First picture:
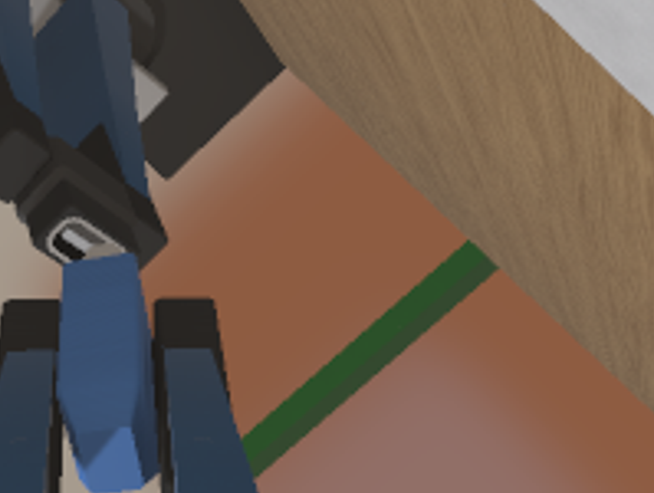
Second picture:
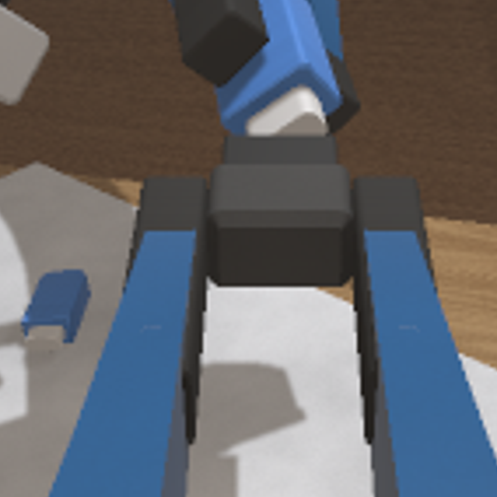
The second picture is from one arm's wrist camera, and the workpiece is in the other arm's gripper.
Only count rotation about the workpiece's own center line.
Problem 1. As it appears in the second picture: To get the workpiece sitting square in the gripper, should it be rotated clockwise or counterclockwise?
counterclockwise

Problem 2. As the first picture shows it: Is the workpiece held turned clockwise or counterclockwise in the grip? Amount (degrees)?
9.9° counterclockwise
